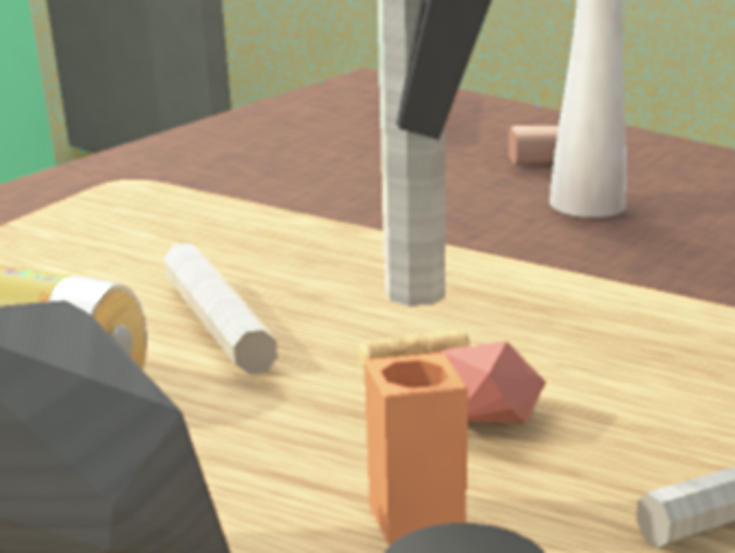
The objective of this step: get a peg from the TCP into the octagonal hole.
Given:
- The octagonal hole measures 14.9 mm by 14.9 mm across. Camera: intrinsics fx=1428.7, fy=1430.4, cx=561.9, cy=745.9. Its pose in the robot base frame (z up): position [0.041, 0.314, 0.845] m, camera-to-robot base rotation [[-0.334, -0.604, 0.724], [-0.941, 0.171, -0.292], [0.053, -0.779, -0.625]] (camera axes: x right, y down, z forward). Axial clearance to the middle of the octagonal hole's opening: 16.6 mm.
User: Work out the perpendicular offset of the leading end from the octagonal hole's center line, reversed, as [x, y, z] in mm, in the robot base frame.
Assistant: [-4.8, 1.5, 0.0]
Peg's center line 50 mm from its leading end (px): (412, 57)
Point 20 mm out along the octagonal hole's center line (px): (414, 289)
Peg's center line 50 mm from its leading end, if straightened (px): (412, 57)

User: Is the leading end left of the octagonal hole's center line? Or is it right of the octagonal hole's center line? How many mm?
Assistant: Right, 0.2 mm

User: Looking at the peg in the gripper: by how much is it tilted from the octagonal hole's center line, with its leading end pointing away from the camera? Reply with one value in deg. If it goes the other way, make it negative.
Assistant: 0
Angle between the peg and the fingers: 16 deg

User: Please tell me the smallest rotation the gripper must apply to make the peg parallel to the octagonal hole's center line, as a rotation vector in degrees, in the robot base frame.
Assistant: [0, 0, 0]

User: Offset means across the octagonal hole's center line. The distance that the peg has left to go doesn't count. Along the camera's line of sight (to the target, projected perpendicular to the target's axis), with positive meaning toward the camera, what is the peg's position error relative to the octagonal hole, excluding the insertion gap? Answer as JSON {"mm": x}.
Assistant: {"mm": -5.0}

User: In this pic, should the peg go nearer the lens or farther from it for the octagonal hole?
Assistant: Nearer
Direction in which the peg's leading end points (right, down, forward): [-0.05, 0.78, 0.63]
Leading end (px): (415, 295)

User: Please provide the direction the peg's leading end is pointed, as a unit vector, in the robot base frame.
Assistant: [0.00, 0.00, -1.00]

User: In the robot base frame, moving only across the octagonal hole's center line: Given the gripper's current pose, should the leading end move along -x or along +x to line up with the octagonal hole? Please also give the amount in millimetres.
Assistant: -x, 4.8 mm

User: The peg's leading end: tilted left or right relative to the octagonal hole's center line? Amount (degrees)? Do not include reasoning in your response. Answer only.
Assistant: 0 deg
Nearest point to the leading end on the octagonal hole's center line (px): (414, 303)
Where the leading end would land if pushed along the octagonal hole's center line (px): (416, 364)
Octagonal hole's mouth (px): (415, 373)
